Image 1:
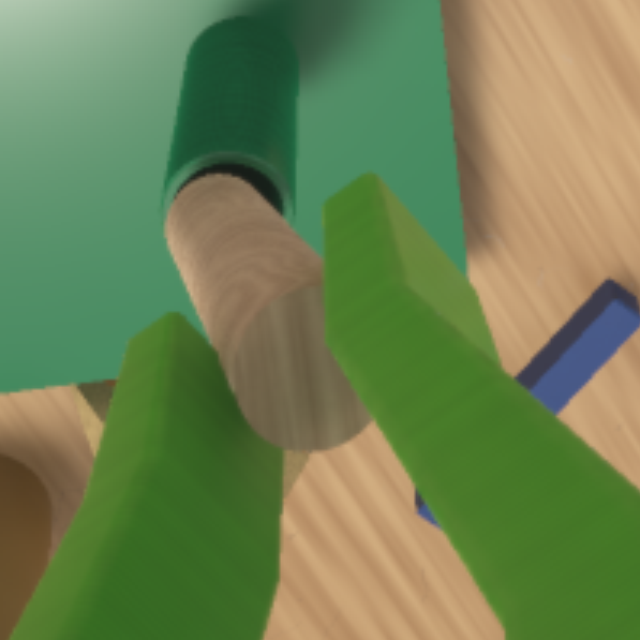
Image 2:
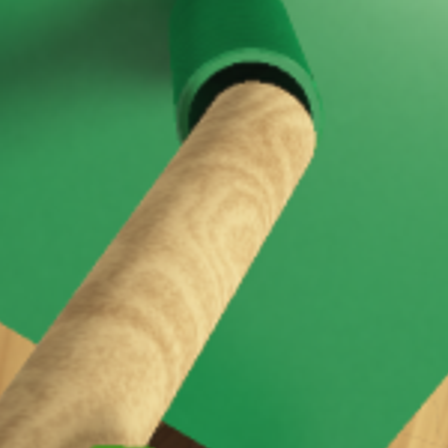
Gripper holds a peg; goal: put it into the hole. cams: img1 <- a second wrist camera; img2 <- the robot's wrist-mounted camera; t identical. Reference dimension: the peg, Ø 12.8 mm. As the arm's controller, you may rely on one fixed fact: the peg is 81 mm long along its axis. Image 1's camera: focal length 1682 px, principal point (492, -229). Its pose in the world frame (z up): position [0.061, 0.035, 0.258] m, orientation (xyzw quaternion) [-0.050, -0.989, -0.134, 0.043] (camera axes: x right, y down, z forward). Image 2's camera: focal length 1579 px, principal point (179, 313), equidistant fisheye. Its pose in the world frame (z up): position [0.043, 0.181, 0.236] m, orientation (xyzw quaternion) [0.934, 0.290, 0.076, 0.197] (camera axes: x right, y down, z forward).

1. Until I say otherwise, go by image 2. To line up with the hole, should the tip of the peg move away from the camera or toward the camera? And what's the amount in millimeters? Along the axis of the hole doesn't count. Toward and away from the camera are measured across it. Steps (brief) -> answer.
Image 2: tip at (260, 133), hole at (250, 121)
Image 1: tip at (217, 226), hole at (227, 213)
Let g be the gap along the axis, d the offset away from image 2's camera, and s the offset to the right in image 2
s ≈ 0.8 mm
In image 2 it looks 1.6 mm out along the axis: 0.31 g + 0.95 d - 0.01 s = 1.6
In image 1 it looks 1.6 mm out along the axis: 0.5 g - 0.42 d + 0.76 s = 1.6
Solving: g = 2.7 mm, d = 0.8 mm
Final answer: toward, 0.8 mm
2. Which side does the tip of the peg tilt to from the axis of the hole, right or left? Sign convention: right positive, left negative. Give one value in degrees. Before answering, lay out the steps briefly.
Tip at (260, 133)
50 mm back along its center line: (95, 387)
If it were straight, that would be at (305, 314)
The difference has a component of 225.6 px left
At about 11.53 px/mm, that's 225.6 / 11.53 = 19.6 mm
Its tail end leans asin(19.6 / 50) = 23° that way, so its tip points right
Final answer: 23
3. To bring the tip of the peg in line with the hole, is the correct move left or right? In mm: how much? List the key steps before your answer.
Tip at (260, 133), hole at (250, 121)
Gap along the axis ≈ 2.7 mm
Pushed straight in, it lands at (259, 126)
Its miss has a component of 7.3 px right
Scale that way ≈ 8.67 px/mm
Offset = 7.3 / 8.67 = 0.8 mm
Final answer: left, 0.8 mm
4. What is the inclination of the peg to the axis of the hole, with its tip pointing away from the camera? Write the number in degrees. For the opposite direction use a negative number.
-5
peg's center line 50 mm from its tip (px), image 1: (265, 298)
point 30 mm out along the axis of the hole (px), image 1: (213, 352)
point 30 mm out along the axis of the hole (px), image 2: (271, 212)
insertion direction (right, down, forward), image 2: [-0.03, -0.41, 0.91]
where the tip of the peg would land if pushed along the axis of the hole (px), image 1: (218, 215)
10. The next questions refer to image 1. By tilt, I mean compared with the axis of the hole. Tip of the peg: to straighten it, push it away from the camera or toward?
Toward
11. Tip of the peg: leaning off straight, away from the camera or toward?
Away
